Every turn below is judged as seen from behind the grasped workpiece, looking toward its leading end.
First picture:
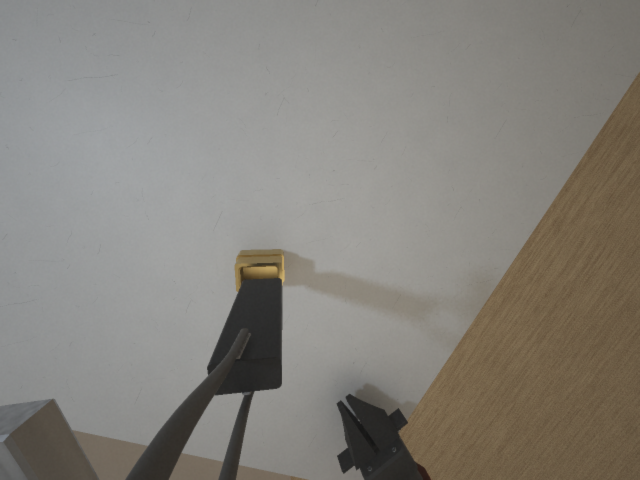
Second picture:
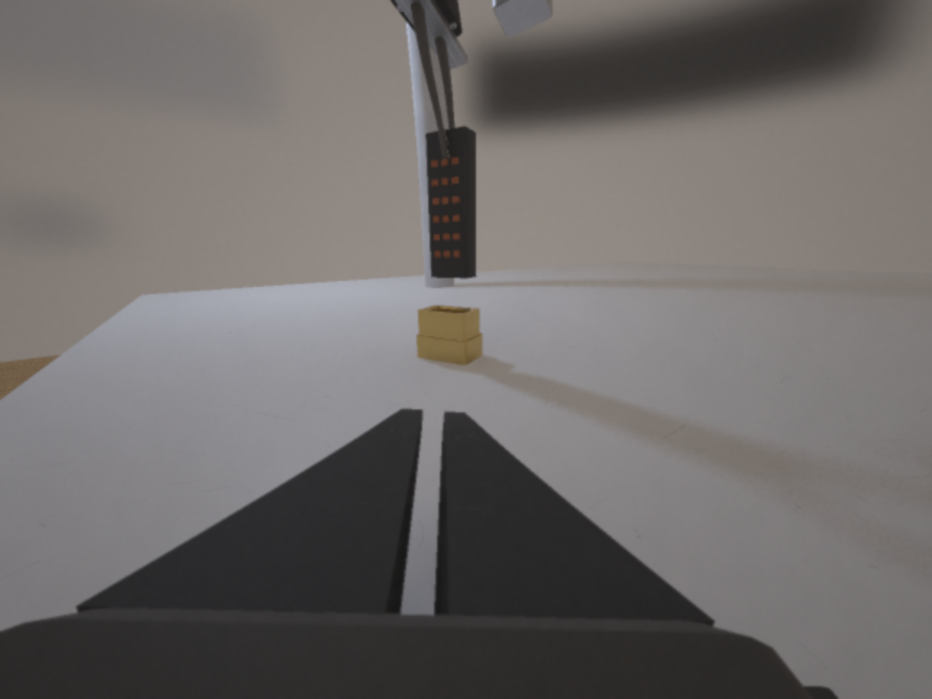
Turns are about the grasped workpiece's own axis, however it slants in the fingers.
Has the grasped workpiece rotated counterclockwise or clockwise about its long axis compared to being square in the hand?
Clockwise
